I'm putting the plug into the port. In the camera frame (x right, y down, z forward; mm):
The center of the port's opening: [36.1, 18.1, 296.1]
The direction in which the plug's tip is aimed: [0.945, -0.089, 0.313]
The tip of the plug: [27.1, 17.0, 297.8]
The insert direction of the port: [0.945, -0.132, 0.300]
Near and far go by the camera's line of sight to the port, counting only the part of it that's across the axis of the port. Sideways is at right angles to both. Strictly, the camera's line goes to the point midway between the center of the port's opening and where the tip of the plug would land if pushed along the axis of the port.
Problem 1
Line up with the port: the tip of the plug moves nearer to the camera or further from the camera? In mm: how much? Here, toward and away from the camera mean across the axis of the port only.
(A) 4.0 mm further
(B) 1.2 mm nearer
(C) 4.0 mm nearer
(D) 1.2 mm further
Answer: C
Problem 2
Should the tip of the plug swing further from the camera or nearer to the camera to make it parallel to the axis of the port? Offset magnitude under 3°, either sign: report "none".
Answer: none
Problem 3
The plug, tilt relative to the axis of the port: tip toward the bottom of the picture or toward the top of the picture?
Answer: Down
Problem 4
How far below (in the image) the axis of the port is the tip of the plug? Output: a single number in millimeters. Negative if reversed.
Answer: -2.7
